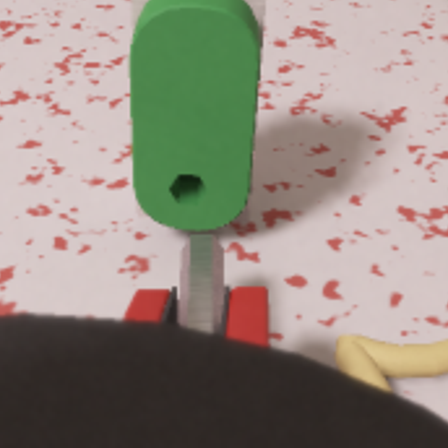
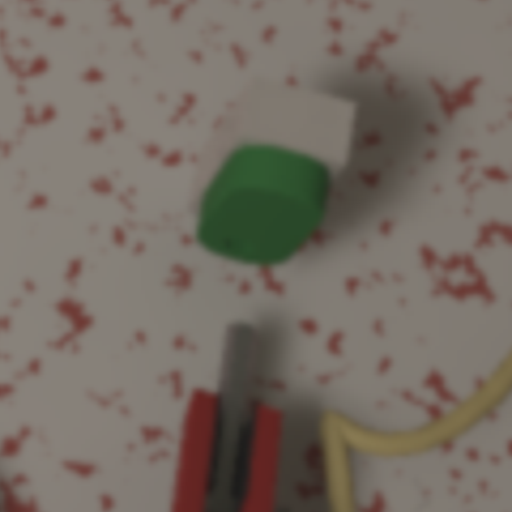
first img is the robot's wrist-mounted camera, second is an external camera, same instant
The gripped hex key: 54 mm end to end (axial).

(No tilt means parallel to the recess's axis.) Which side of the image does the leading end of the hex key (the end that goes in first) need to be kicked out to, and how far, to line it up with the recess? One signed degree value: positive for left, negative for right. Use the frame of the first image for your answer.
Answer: -2.1°
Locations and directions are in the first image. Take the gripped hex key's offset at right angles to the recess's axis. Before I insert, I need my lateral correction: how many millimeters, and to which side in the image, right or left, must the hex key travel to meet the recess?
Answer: 4.2 mm, left
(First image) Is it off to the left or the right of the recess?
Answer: right
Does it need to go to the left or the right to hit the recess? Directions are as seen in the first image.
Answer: left
